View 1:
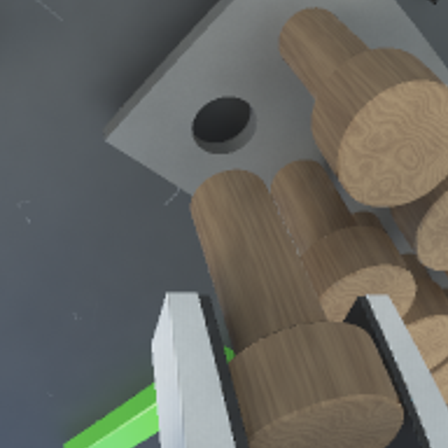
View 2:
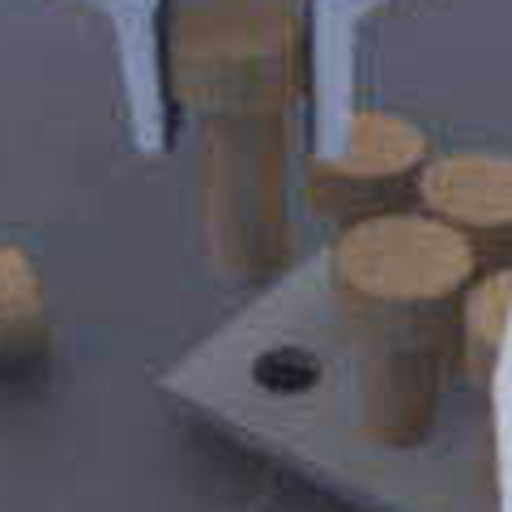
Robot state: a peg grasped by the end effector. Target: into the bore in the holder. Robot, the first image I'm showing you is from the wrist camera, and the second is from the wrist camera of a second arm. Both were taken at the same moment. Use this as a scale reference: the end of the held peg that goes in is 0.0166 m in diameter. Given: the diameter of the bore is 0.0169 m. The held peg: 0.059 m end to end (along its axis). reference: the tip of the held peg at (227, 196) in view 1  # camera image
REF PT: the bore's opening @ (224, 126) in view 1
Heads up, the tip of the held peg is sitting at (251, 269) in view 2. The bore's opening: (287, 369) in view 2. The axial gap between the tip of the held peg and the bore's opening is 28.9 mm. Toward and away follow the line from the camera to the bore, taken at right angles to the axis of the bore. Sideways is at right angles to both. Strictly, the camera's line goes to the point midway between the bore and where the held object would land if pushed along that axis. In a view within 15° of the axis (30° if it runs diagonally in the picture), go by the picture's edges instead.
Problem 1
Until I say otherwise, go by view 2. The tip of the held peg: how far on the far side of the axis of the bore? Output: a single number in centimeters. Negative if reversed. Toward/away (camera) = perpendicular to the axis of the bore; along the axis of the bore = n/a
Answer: +0.08
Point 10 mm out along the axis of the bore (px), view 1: (235, 148)
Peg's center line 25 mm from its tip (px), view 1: (261, 282)
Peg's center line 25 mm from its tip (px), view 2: (245, 173)
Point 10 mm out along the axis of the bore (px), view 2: (286, 336)
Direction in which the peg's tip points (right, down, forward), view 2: [-0.02, 0.80, 0.59]
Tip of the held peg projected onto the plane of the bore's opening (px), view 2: (256, 368)
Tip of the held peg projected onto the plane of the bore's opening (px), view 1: (196, 124)
